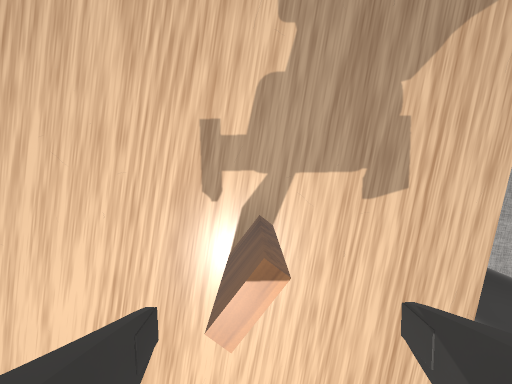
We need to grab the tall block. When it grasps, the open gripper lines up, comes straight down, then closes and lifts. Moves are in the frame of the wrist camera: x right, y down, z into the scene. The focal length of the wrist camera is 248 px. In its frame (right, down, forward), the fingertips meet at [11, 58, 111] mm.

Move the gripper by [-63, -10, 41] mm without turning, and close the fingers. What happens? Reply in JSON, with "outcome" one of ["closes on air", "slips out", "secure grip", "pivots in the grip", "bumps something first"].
{"outcome": "bumps something first"}

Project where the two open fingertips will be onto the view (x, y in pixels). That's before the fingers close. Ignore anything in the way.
[82, 272] and [260, 268]

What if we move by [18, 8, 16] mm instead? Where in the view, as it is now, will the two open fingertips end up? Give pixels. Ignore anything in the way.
[205, 323] and [418, 319]
